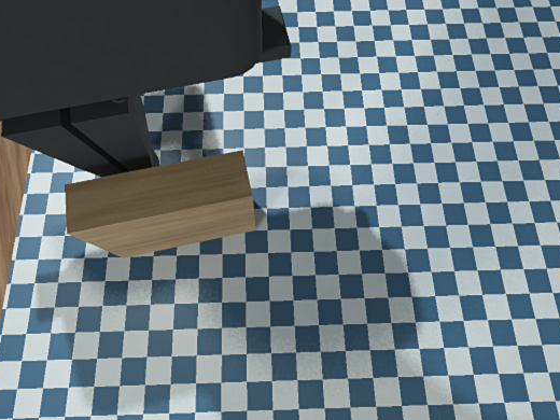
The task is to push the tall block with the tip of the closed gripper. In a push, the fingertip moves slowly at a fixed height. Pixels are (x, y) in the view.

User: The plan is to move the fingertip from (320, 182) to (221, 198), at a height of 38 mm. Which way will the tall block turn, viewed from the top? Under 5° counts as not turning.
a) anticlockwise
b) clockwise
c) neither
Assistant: c
